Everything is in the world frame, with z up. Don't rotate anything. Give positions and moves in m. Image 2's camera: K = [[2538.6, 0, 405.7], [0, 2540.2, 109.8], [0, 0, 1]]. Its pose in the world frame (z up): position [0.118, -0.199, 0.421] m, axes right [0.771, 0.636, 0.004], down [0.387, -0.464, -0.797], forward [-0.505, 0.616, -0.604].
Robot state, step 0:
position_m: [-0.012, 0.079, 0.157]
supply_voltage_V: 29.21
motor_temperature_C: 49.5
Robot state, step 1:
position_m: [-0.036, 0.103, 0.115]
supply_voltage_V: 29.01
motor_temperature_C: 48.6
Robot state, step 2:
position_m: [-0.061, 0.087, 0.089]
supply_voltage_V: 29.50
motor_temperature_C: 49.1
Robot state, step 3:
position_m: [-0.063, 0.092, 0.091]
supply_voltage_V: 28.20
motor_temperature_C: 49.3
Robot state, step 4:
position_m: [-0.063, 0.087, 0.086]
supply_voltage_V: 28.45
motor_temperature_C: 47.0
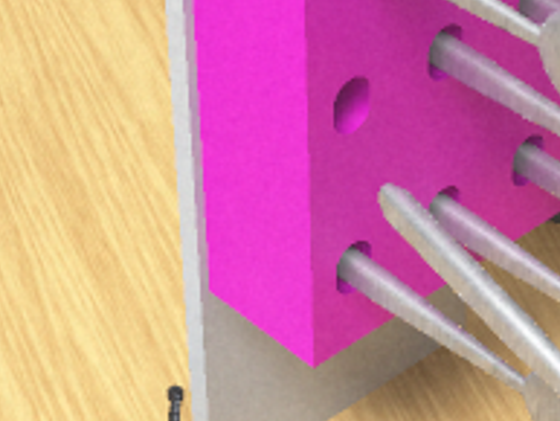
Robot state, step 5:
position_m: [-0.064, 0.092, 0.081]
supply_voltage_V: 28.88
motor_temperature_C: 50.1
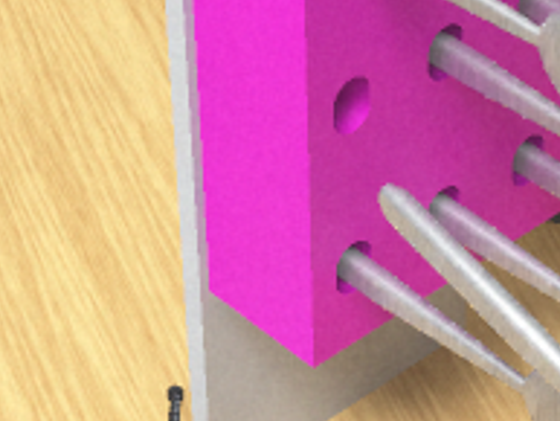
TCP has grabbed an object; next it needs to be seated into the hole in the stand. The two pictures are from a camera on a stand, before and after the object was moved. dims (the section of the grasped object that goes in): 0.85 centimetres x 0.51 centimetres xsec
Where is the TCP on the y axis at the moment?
0.092
